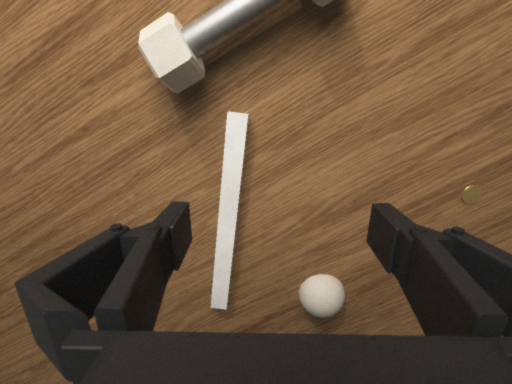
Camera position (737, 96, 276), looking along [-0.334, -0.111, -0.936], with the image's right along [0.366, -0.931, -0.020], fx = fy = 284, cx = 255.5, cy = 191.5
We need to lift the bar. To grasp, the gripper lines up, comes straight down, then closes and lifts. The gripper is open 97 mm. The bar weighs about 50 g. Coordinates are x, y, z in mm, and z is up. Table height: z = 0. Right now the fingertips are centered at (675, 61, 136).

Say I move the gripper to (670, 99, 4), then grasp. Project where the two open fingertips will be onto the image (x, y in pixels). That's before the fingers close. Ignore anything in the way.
(184, 152) and (283, 152)

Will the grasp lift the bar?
Yes.

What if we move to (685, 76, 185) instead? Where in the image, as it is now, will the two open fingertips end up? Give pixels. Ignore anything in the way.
(128, 244) and (391, 246)

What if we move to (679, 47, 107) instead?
(222, 203) and (373, 204)

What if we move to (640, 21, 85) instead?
(242, 246) and (368, 248)

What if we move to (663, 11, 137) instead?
(265, 268) and (434, 270)
